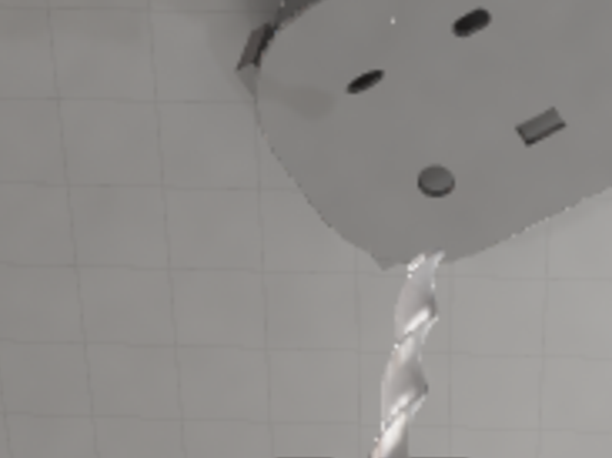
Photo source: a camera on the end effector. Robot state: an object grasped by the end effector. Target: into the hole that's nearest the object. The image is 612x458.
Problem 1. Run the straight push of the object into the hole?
Not yet. Tilt the object's back end 3 degrees to the right and 3 degrees toward the viewer, pivoting on its leading end. Move the object 4.9 mm away from the viewer. Then guide it straight in.
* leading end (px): (426, 260)
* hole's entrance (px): (436, 181)
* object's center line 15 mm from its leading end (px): (411, 346)
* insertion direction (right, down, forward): [0.03, -0.36, 0.93]
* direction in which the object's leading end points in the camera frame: [0.09, -0.40, 0.91]
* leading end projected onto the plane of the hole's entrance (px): (435, 150)
